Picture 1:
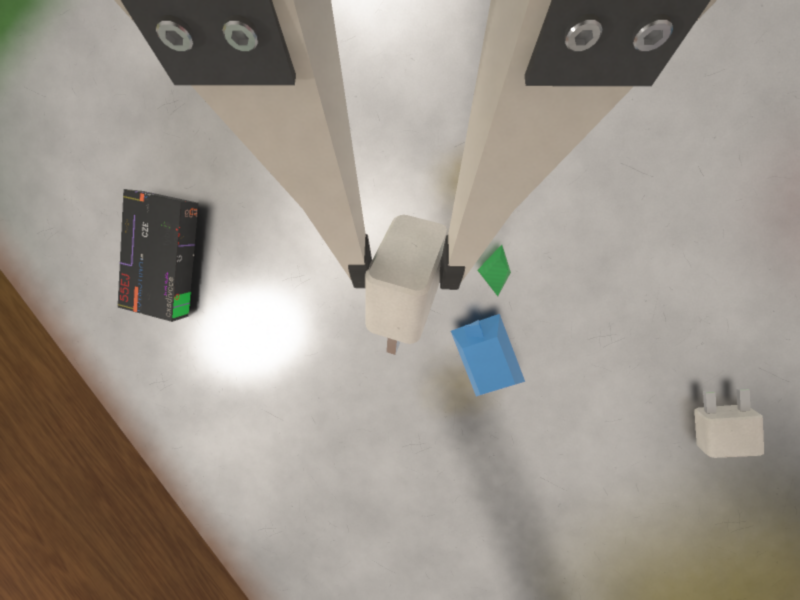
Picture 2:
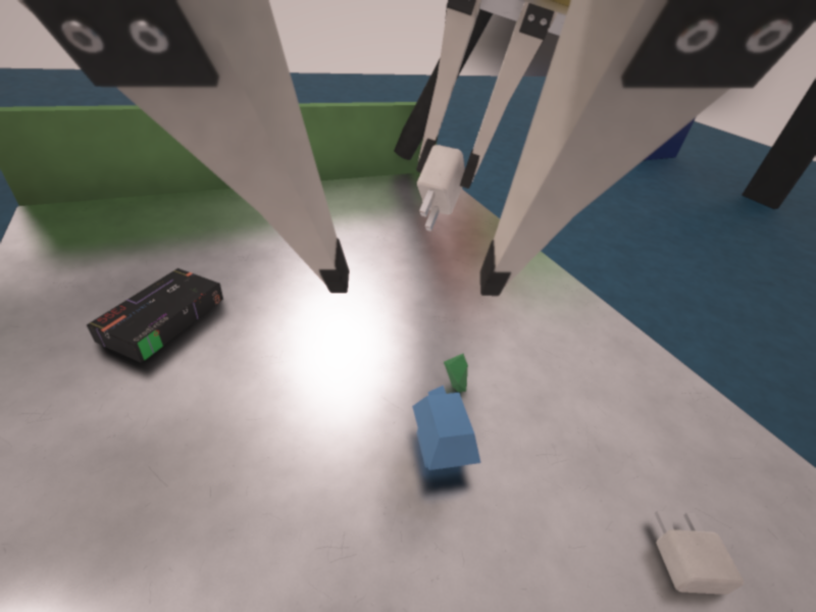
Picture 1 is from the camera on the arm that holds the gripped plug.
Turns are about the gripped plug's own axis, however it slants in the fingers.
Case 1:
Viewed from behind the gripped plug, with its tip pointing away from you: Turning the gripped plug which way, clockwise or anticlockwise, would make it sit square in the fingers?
anticlockwise
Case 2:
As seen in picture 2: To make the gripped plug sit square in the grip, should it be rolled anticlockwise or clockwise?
clockwise
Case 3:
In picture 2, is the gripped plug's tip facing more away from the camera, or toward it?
toward
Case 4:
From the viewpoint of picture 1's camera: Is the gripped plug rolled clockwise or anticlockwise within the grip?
clockwise
